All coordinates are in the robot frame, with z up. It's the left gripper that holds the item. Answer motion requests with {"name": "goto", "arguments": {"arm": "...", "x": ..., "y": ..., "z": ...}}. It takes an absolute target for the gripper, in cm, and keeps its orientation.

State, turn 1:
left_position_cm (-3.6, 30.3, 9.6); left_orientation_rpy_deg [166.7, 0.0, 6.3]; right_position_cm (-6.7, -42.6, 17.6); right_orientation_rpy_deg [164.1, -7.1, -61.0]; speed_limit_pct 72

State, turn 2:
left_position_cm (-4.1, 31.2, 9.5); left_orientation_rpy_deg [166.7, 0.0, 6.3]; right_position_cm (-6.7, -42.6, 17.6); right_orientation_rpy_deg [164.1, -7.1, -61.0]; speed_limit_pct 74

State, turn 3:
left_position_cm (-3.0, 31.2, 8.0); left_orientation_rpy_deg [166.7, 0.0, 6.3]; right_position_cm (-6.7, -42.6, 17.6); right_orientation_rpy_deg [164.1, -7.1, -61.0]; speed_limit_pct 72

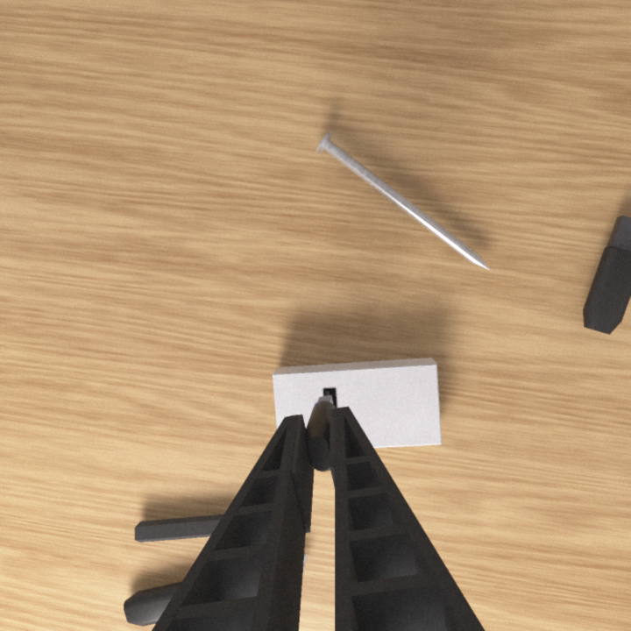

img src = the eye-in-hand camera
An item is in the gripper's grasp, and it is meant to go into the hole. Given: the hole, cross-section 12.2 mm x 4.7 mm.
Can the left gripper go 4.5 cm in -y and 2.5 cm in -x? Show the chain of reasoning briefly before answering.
Now at (-3.0, 31.2, 8.0)
Move by (-2.5, -4.5, 0.0)
x: -3.0 - 2.5 = -5.5
y: 31.2 - 4.5 = 26.7
z: 8.0 + 0.0 = 8.0
Answer: {"name": "goto", "arguments": {"arm": "left", "x": -5.5, "y": 26.7, "z": 8.0}}
